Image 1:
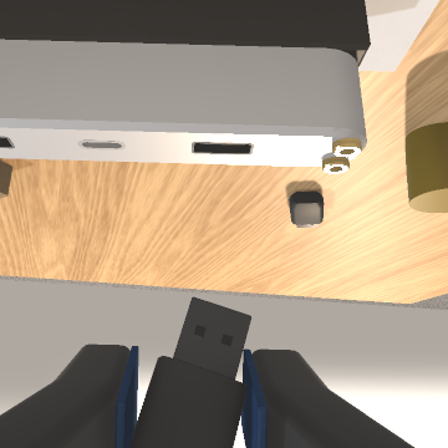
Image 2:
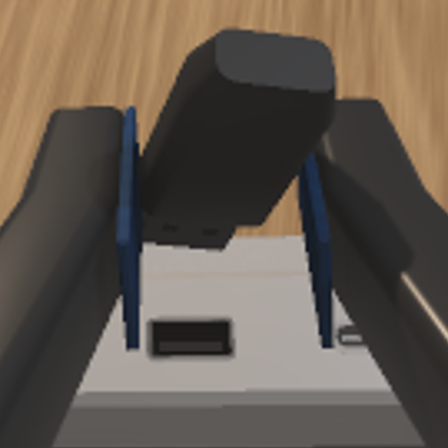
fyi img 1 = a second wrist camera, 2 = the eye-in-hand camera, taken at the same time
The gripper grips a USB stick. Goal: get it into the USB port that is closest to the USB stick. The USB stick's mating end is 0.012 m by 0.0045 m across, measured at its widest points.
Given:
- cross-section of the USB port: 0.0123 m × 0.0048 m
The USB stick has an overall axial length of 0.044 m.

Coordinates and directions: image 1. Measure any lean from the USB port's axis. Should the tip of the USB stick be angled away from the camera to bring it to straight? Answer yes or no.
no

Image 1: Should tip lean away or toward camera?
toward

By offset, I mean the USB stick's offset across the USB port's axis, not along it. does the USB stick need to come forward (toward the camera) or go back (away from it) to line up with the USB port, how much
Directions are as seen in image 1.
forward, 1.5 mm

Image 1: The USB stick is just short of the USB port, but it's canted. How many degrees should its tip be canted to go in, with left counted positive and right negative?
+16.4°

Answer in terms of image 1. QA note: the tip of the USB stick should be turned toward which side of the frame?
Left

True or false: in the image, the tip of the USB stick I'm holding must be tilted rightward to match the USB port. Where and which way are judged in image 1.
False
